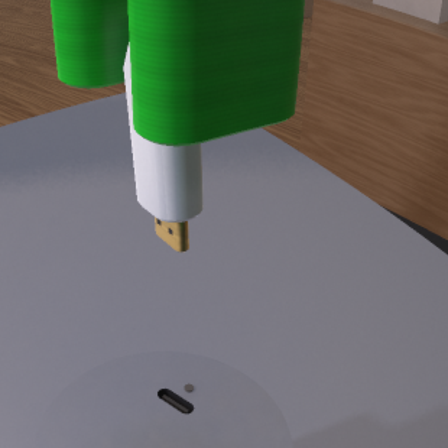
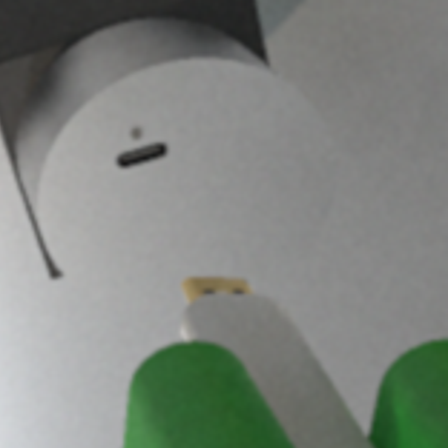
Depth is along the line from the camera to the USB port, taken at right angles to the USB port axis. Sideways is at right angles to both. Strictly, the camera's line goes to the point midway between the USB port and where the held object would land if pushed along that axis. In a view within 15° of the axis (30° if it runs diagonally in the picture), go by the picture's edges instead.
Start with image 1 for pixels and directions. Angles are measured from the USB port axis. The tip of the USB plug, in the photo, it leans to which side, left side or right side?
right

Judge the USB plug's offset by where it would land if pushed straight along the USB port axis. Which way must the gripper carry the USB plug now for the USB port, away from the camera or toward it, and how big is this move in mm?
Toward the camera, 2.6 mm.

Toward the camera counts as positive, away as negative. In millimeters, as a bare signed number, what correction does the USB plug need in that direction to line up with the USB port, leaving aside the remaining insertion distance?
2.6

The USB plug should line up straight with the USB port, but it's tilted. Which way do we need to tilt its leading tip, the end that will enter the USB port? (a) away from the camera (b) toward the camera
a

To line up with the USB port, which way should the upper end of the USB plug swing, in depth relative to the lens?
Toward the lens

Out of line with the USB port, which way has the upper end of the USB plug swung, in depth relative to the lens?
Away from the lens

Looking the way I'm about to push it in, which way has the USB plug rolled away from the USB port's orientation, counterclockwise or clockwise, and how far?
Clockwise, 18°.

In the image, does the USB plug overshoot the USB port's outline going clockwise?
Yes.

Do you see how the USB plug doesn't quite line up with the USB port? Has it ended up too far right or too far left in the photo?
It's ended up too far left.

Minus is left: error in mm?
-0.6 mm

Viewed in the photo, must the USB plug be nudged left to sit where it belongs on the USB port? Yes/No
No
